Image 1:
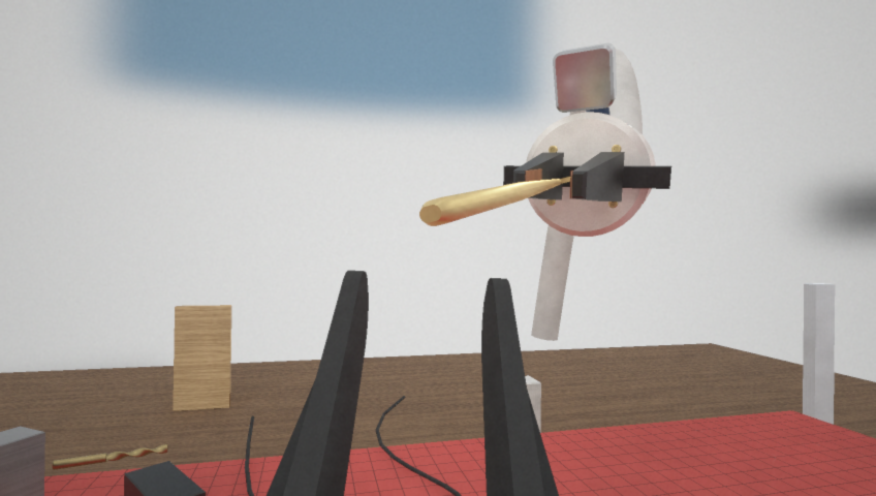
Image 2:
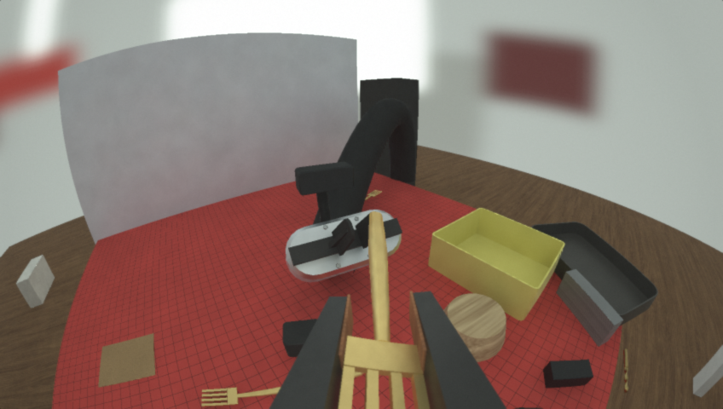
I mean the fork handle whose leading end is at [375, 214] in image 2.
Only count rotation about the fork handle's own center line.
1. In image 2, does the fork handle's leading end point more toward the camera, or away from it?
Away
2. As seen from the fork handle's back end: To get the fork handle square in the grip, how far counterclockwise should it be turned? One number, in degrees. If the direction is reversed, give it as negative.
+15.6
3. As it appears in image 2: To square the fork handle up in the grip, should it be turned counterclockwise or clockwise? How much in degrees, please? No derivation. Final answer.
Counterclockwise, 15.6°
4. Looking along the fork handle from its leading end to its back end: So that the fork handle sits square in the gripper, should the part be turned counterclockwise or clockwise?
Clockwise
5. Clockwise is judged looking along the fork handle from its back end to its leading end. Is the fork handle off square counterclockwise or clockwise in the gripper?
Clockwise
